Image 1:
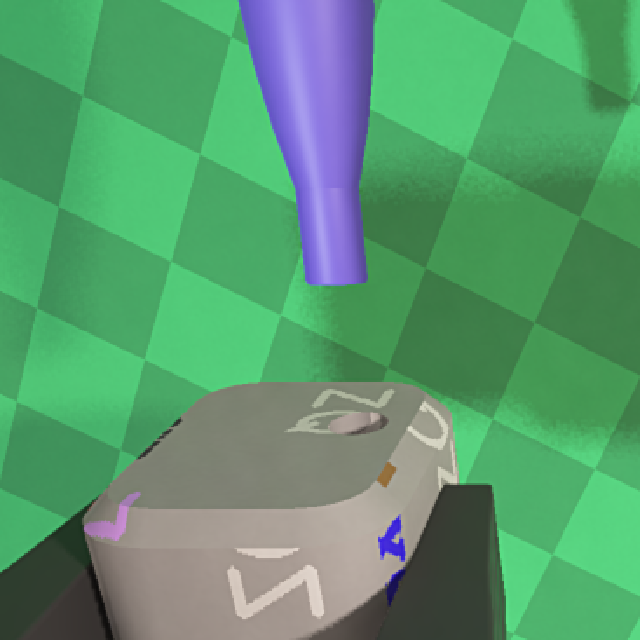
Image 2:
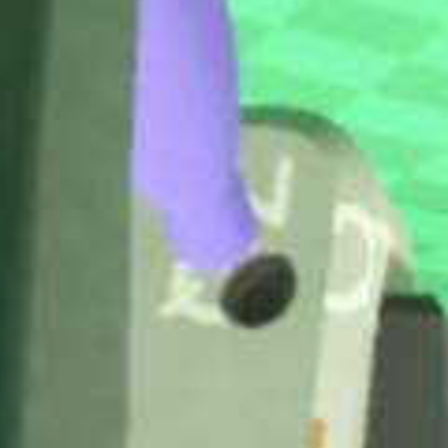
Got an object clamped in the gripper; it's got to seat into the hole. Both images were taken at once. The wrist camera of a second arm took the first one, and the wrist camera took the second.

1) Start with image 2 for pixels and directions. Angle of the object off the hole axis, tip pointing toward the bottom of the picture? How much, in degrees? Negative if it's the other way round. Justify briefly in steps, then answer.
Tip at [216, 233]
10 mm back along its center line: [184, 158]
If it were straight, that would be at [181, 189]
The difference has a component of 31.8 px toward the top of the picture
At about 17.02 px/mm, that's 31.8 / 17.02 = 1.9 mm
Its back end leans asin(1.9 / 10) = 11° that way, so its tip points toward the bottom of the picture
=> 11
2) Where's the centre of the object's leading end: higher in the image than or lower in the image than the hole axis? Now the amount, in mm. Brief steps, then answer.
Tip at [216, 233], hole at [256, 286]
Gap along the axis ≈ 13.1 mm
Pushed straight in, it lands at [256, 286]
Its miss has a component of 0.8 px toward the top of the picture
Scale that way ≈ 15.41 px/mm
Offset = 0.8 / 15.41 = 0.1 mm
=> higher, 0.1 mm
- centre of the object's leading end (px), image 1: [337, 282]
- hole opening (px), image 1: [358, 423]
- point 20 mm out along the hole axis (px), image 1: [324, 202]
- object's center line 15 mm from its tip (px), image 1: [317, 98]
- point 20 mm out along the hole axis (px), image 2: [192, 204]
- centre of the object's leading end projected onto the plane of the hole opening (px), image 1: [358, 423]
